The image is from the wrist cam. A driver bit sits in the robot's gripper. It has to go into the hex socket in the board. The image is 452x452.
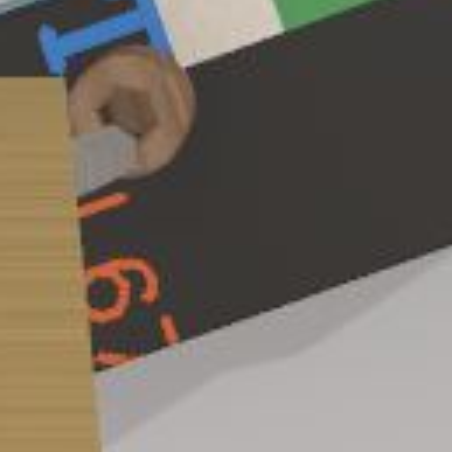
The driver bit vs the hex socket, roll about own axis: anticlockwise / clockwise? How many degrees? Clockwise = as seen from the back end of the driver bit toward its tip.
clockwise, 19 degrees
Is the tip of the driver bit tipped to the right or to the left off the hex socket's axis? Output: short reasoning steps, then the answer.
Tip at (112, 152)
10 mm back along its center line: (81, 165)
If it were straight, that would be at (88, 185)
The difference has a component of 7.3 px to the left
At about 15.64 px/mm, that's 7.3 / 15.64 = 0.5 mm
Its back end leans asin(0.5 / 10) = 3° that way, so its tip points to the right
=> right
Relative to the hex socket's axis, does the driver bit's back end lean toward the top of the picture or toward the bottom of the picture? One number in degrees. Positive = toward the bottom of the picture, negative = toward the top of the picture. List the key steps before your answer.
Tip at (112, 152)
10 mm back along its center line: (81, 165)
If it were straight, that would be at (88, 185)
The difference has a component of 19.3 px toward the top of the picture
At about 15.83 px/mm, that's 19.3 / 15.83 = 1.2 mm
Its back end leans asin(1.2 / 10) = 7° that way, so its tip points toward the bottom of the picture
=> -7
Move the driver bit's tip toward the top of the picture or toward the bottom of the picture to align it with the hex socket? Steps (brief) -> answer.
Tip at (112, 152), hex socket at (125, 117)
Gap along the axis ≈ 8.0 mm
Pushed straight in, it lands at (129, 129)
Its miss has a component of 11.9 px toward the bottom of the picture
Scale that way ≈ 13.91 px/mm
Offset = 11.9 / 13.91 = 0.9 mm
=> up
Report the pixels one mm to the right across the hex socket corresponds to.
13.8
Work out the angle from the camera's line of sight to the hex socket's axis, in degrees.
13 degrees
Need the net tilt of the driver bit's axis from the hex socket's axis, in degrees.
8 degrees
